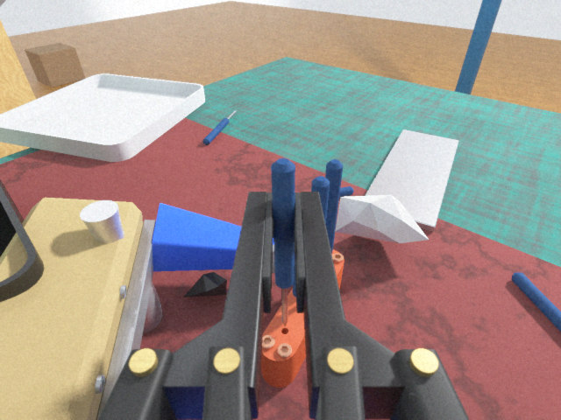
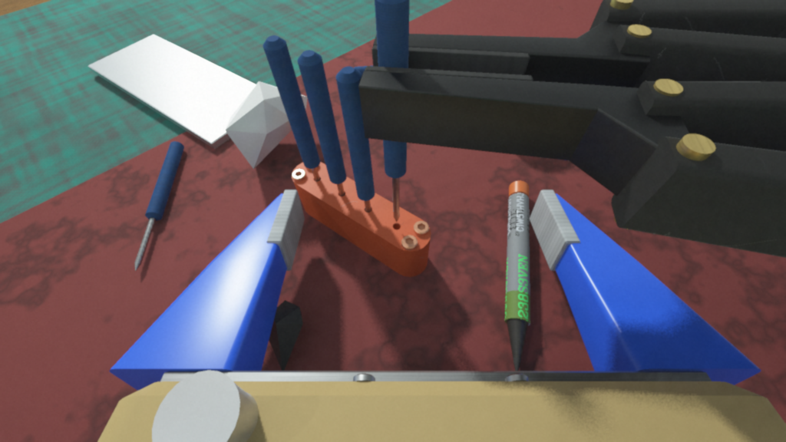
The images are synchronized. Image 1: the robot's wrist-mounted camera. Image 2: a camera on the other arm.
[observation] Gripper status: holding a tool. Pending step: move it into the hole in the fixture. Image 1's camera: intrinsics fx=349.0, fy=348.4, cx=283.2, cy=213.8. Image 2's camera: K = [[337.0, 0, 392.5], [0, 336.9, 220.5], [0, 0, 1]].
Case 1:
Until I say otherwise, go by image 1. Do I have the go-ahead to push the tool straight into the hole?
Yes. It's lined up and straight, so slide it straight in.
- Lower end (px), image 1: [284, 326]
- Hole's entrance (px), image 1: [284, 330]
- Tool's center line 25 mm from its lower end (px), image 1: [284, 288]
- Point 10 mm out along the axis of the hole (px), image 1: [284, 316]
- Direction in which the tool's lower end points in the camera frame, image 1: [0.01, 0.78, 0.63]
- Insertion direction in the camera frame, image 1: [0.00, 0.78, 0.62]
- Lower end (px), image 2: [396, 221]
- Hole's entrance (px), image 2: [396, 226]
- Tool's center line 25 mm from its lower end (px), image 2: [395, 178]
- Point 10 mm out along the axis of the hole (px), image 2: [396, 211]
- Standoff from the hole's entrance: 3.2 mm
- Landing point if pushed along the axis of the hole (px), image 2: [396, 226]
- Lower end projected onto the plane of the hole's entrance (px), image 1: [284, 330]
